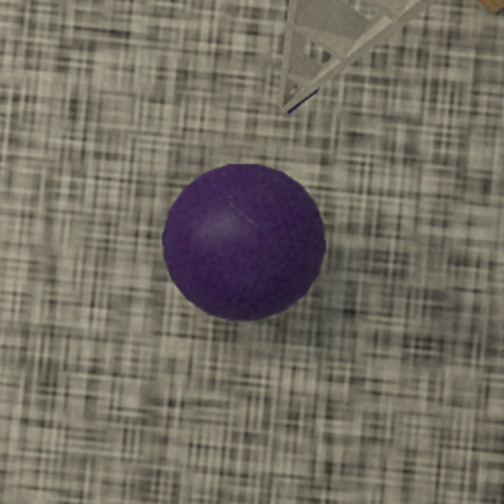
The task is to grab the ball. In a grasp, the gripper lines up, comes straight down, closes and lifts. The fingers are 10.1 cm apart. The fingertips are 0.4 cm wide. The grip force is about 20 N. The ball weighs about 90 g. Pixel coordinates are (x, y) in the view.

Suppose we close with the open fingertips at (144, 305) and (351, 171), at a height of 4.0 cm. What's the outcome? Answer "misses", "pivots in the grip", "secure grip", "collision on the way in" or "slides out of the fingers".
secure grip
